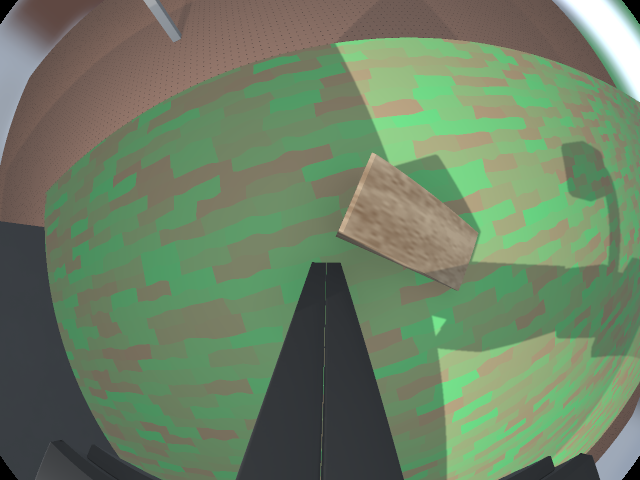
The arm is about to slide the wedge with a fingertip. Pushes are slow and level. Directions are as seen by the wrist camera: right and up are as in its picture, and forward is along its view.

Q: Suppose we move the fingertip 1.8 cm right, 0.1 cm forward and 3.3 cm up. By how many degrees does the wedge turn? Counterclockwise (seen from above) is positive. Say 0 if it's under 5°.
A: -25
